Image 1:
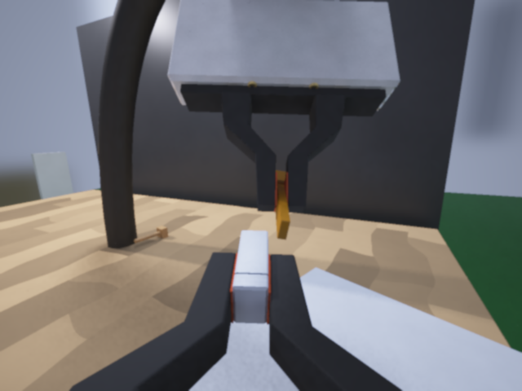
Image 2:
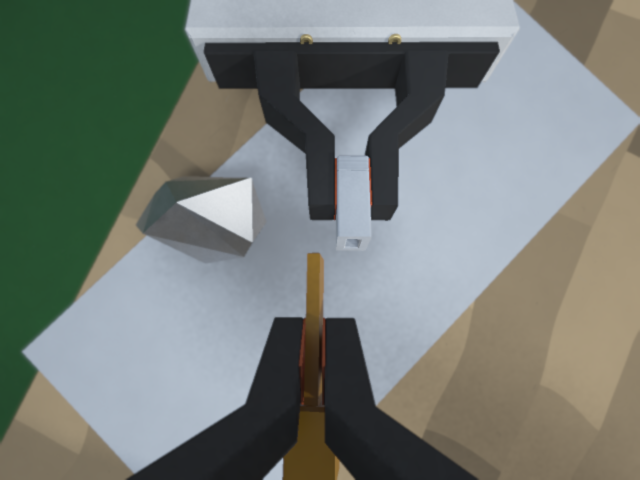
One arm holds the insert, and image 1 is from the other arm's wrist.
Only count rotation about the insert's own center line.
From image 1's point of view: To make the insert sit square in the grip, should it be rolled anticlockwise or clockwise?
anticlockwise

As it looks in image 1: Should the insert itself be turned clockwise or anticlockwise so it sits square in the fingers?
anticlockwise
